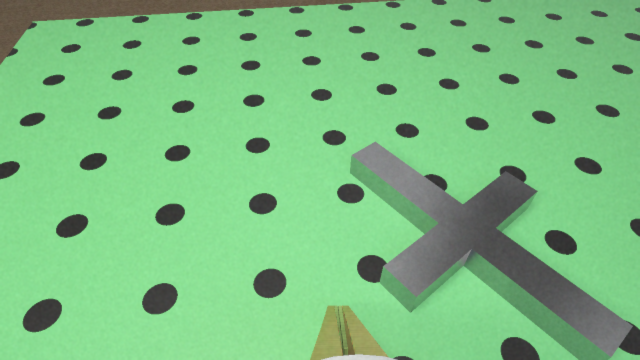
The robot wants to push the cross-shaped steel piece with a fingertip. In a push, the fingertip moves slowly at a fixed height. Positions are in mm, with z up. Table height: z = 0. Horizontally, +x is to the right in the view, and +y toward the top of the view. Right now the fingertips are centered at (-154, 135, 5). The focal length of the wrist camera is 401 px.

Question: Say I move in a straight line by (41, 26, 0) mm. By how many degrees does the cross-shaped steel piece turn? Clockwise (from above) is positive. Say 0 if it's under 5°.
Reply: 0
